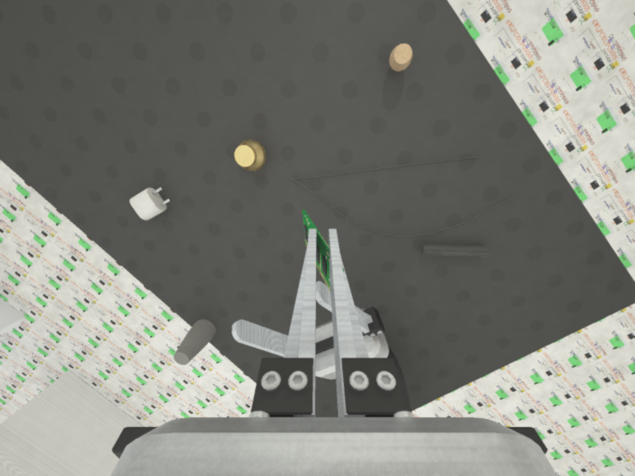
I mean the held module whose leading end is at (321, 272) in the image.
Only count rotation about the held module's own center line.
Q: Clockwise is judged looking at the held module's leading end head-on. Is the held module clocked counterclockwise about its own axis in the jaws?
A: No

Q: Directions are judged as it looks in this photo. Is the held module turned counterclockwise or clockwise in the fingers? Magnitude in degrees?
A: 19 degrees counterclockwise

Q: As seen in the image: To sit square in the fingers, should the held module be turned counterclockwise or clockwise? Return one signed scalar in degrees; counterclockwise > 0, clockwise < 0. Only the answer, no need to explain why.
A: -19

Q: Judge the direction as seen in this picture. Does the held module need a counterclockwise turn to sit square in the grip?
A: No
